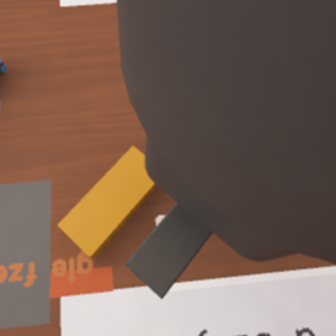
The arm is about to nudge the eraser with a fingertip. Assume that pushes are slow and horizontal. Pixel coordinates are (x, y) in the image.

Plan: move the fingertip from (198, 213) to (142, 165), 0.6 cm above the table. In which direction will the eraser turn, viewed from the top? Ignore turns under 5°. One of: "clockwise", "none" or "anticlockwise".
anticlockwise
